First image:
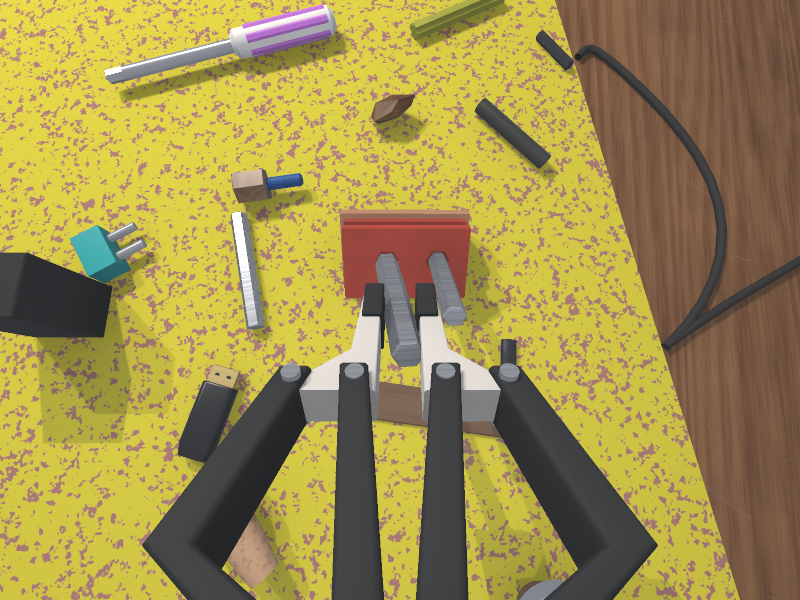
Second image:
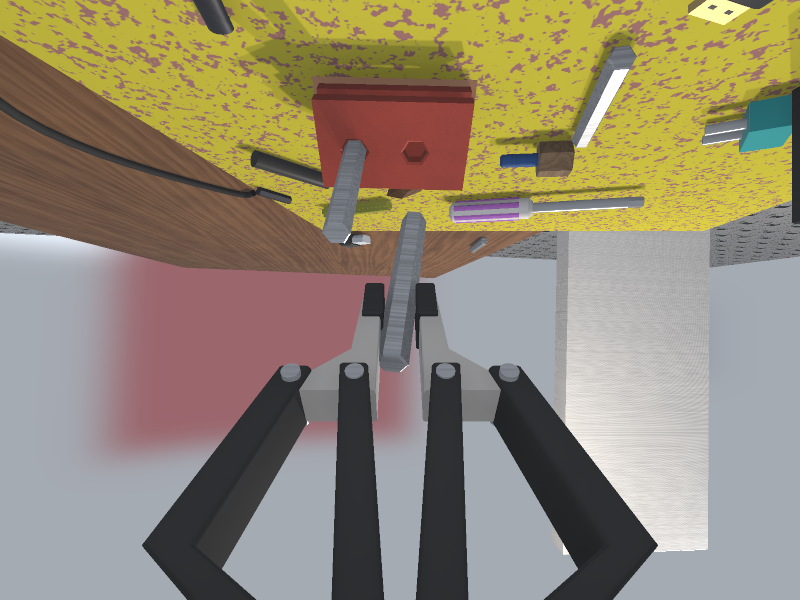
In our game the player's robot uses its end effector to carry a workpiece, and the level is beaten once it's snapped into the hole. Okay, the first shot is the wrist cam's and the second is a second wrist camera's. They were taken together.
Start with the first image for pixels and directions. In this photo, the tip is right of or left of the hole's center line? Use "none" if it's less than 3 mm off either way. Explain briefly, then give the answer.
Tip at (386, 262), hole at (387, 261)
Gap along the axis ≈ 30.6 mm
Pushed straight in, it lands at (386, 239)
Its miss has a component of 0.8 px left
Scale that way ≈ 2.02 px/mm
Offset = 0.8 / 2.02 = 0.4 mm
So: none

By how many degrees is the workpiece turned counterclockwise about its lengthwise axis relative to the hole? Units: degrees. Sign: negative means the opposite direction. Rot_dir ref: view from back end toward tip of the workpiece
+1

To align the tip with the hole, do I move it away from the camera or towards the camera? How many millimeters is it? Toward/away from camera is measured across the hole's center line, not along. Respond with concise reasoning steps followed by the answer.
The first image: tip at (386, 262), hole at (387, 261)
The second image: tip at (414, 220), hole at (414, 153)
Let g be the gap along the axis, d the offset away from the first image's camera, and s the offset to the right in the first image
s ≈ -0.4 mm
In the first image it looks 0.4 mm out along the axis: 0.37 g + 0.93 d = 0.4
In the second image it looks 24.4 mm out along the axis: 0.45 g - 0.89 d - 0.02 s = 24.4
Solving: g = 30.8 mm, d = -11.8 mm
So: Away, 11.8 mm

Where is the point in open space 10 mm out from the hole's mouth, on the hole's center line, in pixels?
(387, 269)

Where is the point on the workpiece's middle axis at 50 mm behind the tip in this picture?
(400, 322)

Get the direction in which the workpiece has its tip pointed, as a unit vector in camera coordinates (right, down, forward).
[-0.12, -0.46, 0.88]

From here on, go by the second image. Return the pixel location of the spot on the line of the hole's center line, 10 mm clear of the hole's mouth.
(414, 165)

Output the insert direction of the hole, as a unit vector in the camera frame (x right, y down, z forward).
[0.03, -0.73, 0.68]

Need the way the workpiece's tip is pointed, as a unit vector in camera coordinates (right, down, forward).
[0.12, -0.73, 0.68]

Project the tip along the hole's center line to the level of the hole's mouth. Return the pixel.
(414, 178)
